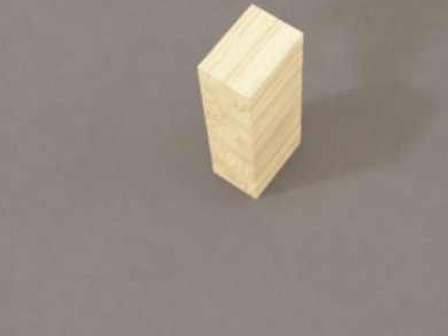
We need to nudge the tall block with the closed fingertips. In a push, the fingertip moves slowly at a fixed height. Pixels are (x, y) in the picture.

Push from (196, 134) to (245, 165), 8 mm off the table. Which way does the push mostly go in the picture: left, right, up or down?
right

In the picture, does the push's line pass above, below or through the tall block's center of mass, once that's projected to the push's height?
Below it

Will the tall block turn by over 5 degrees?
Yes.
